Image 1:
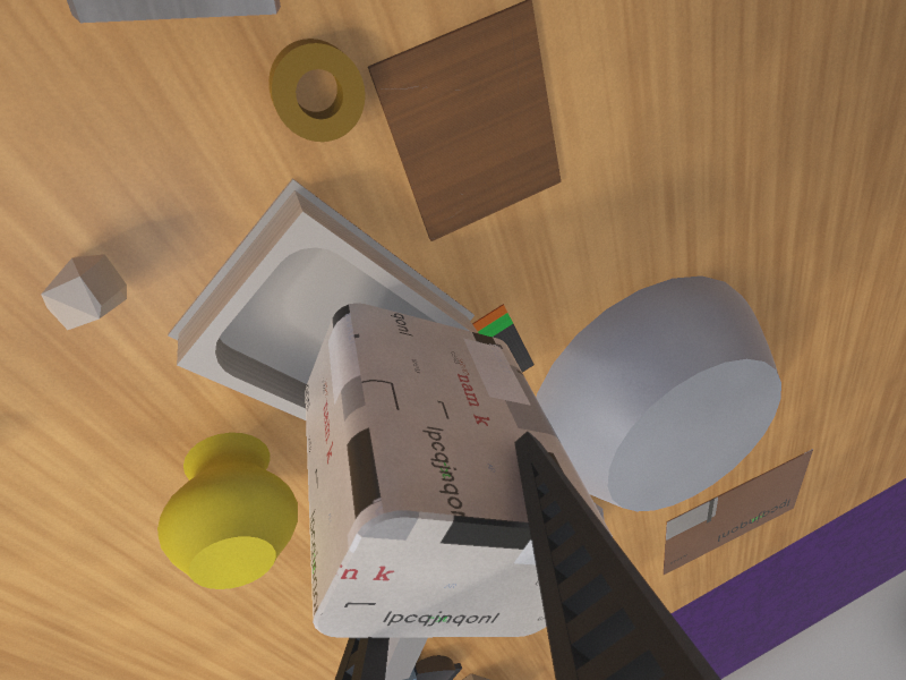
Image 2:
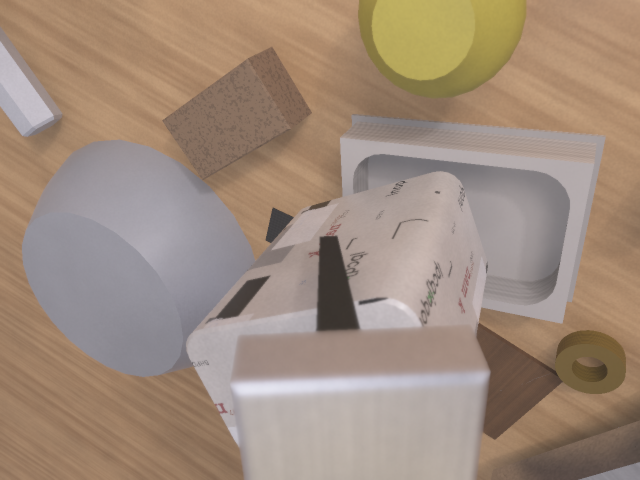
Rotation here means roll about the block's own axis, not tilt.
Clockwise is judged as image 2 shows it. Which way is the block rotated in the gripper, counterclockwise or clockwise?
counterclockwise

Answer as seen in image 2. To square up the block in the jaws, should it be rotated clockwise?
yes

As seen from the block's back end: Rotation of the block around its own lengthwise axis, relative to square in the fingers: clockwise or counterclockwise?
counterclockwise

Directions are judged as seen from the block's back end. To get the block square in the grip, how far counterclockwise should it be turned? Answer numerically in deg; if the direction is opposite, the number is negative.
-21.1
